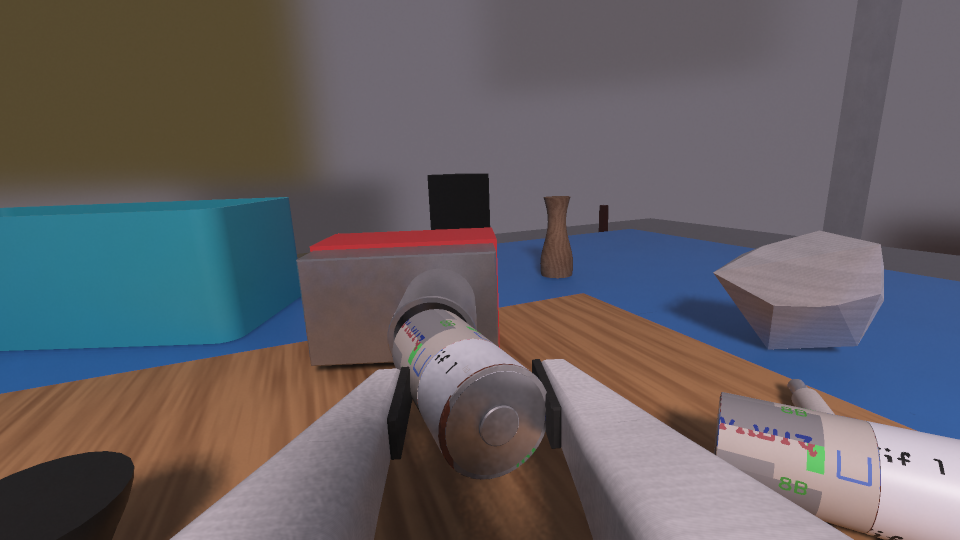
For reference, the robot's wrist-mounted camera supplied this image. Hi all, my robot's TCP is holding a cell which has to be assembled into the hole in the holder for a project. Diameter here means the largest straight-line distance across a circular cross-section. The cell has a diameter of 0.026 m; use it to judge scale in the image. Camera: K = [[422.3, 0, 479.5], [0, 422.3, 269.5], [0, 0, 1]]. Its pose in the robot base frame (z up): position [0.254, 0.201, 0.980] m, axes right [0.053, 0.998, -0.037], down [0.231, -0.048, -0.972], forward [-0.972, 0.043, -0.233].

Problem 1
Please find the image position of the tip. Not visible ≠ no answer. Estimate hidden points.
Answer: (432,348)

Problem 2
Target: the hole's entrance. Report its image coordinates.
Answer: (432,339)

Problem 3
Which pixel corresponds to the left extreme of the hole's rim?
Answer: (393,332)

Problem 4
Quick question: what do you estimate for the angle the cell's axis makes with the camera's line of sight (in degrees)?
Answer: 25 degrees

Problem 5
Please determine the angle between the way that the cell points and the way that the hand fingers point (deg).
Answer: 20 degrees

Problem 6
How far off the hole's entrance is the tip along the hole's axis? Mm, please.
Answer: 9 mm

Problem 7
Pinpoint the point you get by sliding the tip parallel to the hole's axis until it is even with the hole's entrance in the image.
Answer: (434,337)

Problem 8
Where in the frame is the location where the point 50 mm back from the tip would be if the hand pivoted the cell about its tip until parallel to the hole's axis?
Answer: (413,448)

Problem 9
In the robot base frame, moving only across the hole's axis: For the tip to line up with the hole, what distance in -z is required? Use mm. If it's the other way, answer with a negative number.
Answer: 1

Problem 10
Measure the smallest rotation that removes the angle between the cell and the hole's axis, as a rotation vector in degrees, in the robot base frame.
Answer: [0, 3, -21]

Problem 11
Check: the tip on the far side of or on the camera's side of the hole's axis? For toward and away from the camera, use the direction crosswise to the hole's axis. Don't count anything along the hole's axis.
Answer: camera's side

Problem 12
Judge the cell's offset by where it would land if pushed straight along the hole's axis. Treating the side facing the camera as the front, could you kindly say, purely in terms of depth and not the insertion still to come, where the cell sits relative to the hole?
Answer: In front of it

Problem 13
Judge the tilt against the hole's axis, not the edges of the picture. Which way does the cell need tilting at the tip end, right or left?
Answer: Right

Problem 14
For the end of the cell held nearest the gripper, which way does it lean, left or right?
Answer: right

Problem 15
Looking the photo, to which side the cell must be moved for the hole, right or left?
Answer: Left

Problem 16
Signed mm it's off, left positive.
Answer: -1 mm

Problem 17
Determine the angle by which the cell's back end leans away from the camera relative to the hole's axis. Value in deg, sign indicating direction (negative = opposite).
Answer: -8

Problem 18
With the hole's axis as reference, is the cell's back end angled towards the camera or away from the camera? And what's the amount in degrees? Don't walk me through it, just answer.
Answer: towards, 8 degrees
